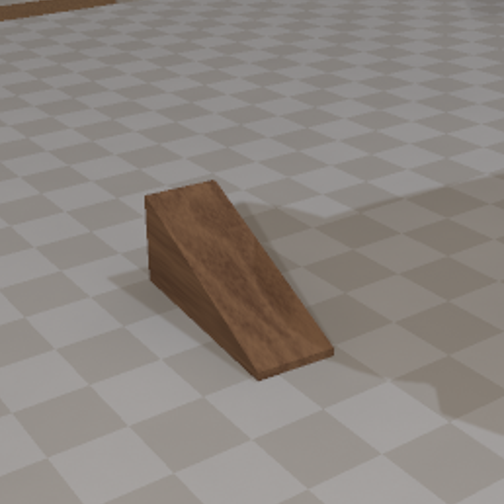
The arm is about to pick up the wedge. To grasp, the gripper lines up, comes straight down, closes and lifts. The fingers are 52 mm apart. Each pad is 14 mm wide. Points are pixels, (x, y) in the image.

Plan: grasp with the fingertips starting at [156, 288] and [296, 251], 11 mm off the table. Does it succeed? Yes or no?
Yes
